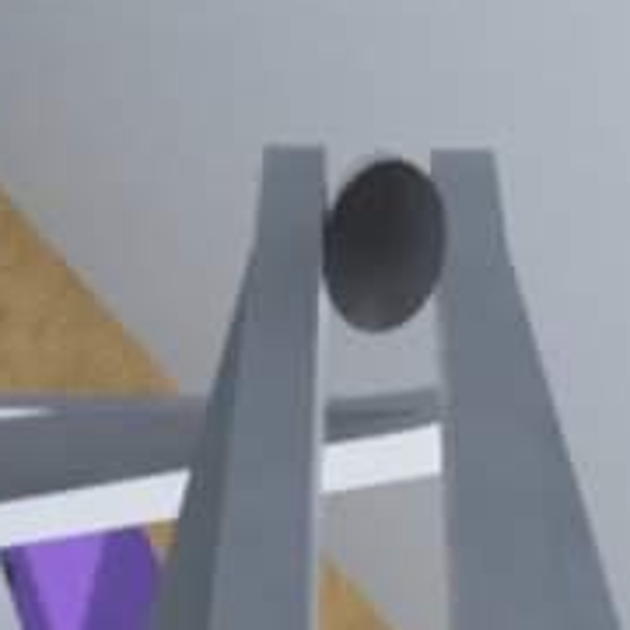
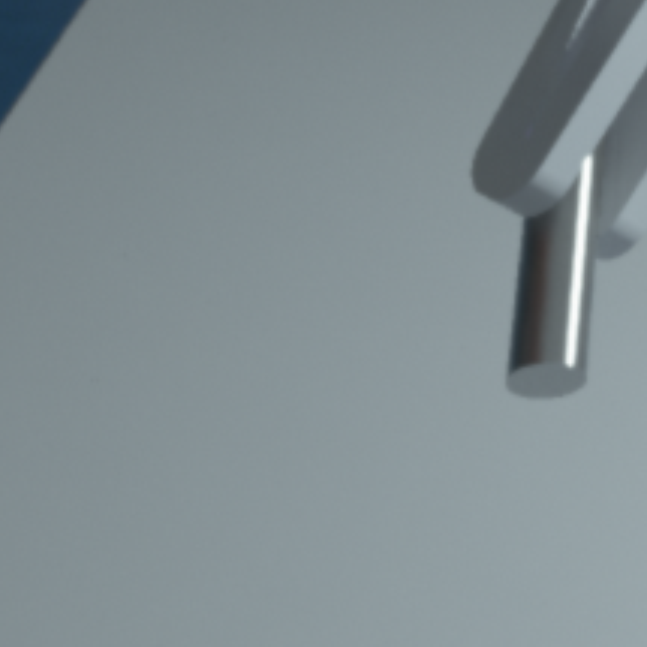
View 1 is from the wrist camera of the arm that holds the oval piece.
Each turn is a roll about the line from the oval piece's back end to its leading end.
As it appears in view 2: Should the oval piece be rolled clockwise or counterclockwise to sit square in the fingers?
clockwise
